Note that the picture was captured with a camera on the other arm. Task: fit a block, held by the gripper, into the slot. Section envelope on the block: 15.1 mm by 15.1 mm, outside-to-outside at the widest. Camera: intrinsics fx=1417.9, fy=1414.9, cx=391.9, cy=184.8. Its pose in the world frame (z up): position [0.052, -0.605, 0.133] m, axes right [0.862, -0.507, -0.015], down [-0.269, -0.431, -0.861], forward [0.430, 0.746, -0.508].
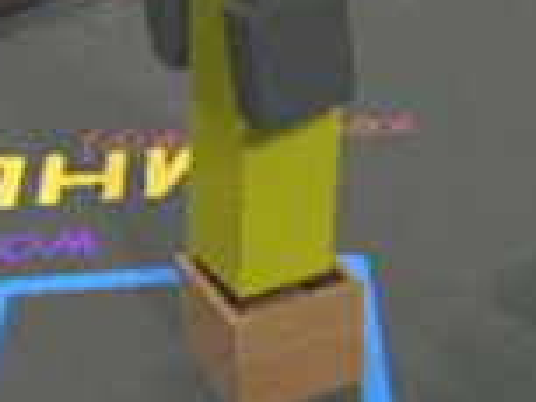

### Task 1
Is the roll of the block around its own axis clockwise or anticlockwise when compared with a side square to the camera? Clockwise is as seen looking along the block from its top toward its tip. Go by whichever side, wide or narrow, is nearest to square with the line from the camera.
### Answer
Anticlockwise
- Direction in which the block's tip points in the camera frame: [-0.07, 0.88, 0.47]
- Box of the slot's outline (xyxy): [188, 225, 349, 317]

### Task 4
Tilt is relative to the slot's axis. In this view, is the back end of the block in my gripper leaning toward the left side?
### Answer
No

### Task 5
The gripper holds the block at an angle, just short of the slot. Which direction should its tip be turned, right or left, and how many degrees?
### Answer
Right, 5 degrees

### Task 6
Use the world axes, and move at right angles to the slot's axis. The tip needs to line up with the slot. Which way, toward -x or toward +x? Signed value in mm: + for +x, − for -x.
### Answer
+0.8

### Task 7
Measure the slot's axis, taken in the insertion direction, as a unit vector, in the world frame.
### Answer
[0.00, 0.00, -1.00]
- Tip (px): (258, 261)
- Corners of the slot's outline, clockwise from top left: (188, 258), (294, 225), (349, 280), (238, 317)
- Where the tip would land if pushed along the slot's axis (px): (259, 266)
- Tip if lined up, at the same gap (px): (267, 263)
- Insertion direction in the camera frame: [0.02, 0.86, 0.51]
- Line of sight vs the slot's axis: 56°

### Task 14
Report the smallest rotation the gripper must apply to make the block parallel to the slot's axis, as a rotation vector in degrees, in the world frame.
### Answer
[-1, -5, 0]

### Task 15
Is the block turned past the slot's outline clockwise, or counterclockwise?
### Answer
counterclockwise

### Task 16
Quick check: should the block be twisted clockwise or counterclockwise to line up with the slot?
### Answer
clockwise

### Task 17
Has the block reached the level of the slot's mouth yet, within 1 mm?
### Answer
Yes
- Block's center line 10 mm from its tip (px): (260, 201)
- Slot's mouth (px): (267, 269)
